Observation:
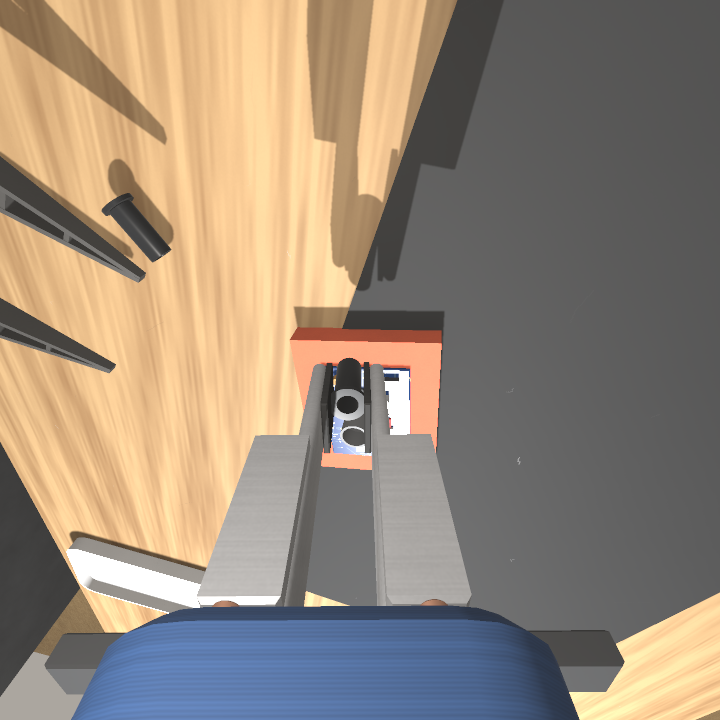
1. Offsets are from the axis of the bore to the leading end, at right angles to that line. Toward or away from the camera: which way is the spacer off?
Toward the camera

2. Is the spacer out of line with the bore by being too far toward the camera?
Yes

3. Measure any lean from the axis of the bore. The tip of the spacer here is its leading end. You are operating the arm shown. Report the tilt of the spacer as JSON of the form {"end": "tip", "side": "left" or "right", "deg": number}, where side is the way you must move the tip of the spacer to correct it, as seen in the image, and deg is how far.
{"end": "tip", "side": "right", "deg": 8}

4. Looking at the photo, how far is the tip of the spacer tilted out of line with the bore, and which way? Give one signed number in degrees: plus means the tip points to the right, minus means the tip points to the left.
-8°

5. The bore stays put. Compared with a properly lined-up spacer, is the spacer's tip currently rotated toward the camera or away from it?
The tip is rotated 7° away from the camera.

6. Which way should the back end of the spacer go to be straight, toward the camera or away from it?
Away from the camera, by 7°.

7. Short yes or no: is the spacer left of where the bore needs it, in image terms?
Yes

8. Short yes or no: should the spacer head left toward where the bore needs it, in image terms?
No
